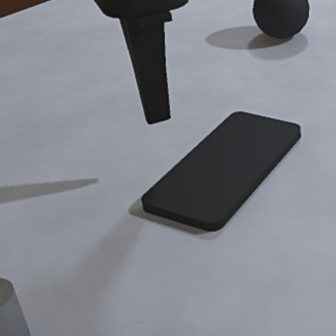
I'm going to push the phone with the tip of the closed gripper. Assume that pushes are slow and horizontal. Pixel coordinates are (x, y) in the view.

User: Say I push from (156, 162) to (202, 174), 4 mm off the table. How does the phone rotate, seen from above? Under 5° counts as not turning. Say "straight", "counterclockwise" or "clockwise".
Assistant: counterclockwise
